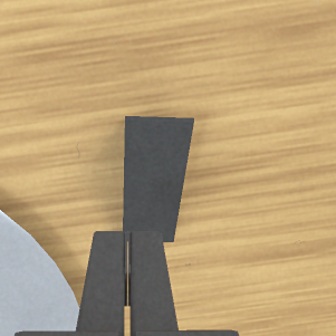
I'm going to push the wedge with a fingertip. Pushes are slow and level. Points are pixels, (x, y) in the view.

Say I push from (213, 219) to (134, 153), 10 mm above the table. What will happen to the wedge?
It slides, and turns clockwise by about 35° (seen from above).
